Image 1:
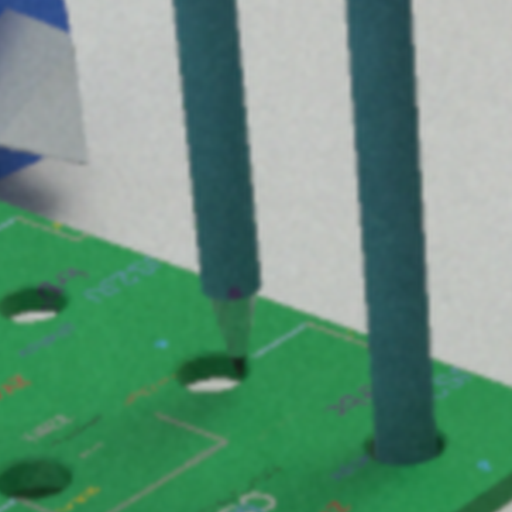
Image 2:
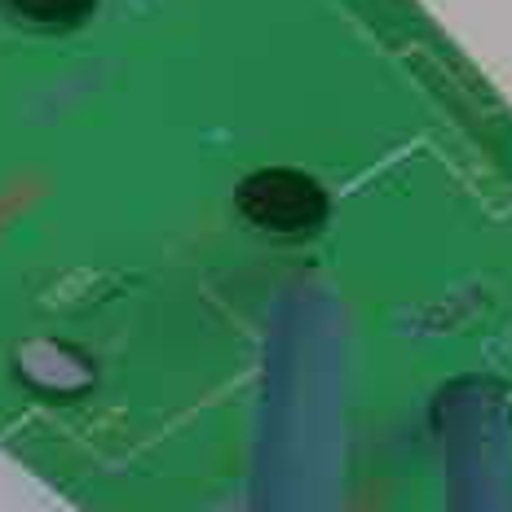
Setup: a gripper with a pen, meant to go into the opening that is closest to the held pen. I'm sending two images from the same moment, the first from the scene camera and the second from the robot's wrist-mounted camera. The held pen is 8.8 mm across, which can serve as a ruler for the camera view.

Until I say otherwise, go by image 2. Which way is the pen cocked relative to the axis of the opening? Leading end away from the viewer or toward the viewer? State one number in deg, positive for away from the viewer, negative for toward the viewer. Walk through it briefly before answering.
If it were straight, the pen would be seen about 30° from end-on
It's seen about 28° from end-on
Its rear end leans 30 - 28 = 2° toward the viewer, so its leading end points away from the viewer
Answer: +2

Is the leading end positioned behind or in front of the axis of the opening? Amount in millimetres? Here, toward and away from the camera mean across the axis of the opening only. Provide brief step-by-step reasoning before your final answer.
Image 2: leading end at [311, 260], opening at [279, 210]
Image 1: leading end at [240, 374], opening at [211, 370]
Let g be the gap along the axis, d the offset away from image 2's camera, and s the offset to the right in image 2
s ≈ 4.0 mm
In image 2 it looks 5.6 mm out along the axis: 0.48 g + 0.88 d - 0.02 s = 5.6
In image 1 it looks -1.0 mm out along the axis: 0.87 g - 0.48 d = -1.0
Solving: g = 1.9 mm, d = 5.4 mm
Answer: 5.4 mm behind
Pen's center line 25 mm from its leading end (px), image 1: [225, 217]
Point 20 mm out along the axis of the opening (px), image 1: [199, 248]
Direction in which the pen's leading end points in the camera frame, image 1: [0.03, 0.83, 0.55]
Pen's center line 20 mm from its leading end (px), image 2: [305, 347]
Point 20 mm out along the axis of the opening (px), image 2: [270, 298]
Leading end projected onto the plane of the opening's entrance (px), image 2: [311, 253]
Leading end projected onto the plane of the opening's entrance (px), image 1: [241, 385]

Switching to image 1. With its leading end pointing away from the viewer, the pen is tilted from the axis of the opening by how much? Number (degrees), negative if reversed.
-2

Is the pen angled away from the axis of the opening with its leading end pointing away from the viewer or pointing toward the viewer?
Toward
